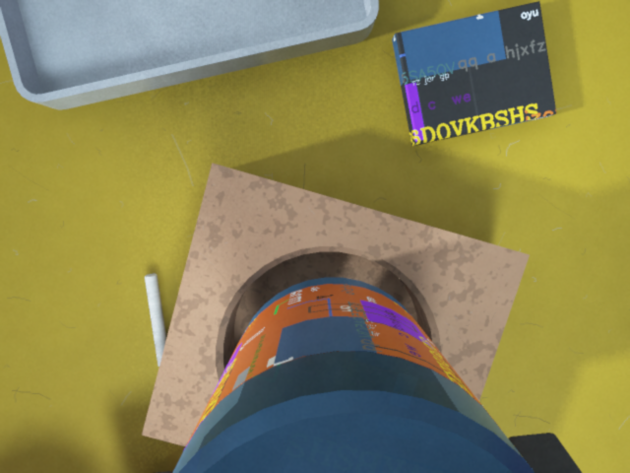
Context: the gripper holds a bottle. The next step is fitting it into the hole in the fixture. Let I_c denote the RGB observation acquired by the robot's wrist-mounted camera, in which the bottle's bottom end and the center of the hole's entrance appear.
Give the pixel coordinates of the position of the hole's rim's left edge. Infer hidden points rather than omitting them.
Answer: (222, 368)
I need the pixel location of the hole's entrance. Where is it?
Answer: (328, 358)
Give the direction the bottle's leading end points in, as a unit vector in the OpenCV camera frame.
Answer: [0.00, -0.10, 0.99]
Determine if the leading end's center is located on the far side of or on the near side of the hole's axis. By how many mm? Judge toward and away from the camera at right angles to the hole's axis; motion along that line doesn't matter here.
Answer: 3.5 mm to the far side
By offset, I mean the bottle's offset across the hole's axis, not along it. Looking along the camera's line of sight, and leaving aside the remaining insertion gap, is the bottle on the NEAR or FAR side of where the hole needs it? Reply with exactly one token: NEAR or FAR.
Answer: FAR
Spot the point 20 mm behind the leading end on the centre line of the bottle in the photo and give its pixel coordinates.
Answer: (335, 401)
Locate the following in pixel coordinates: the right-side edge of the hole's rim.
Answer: (434, 347)
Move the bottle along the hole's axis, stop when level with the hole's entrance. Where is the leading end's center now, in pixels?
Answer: (332, 368)
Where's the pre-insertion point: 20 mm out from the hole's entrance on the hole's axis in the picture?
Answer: (331, 387)
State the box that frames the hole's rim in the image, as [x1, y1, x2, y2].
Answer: [222, 253, 434, 457]
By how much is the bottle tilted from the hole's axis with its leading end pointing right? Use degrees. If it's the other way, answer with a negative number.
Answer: 0
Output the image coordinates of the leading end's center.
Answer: (332, 370)
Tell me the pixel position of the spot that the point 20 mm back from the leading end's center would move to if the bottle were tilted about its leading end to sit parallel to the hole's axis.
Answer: (335, 401)
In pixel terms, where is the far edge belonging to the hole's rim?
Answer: (338, 457)
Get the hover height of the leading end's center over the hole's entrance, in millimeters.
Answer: 1.3
